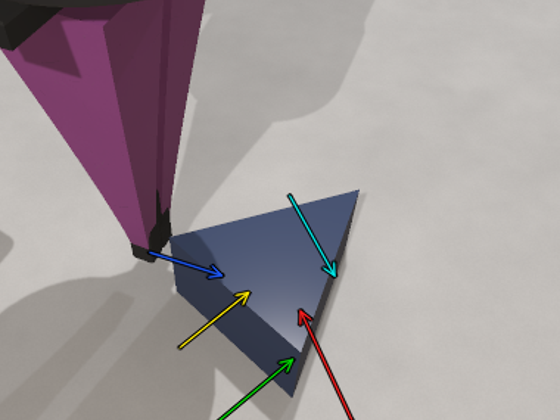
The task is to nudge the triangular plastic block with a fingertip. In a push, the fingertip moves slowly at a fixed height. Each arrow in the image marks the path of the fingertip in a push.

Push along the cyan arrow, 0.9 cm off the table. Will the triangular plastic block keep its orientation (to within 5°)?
No
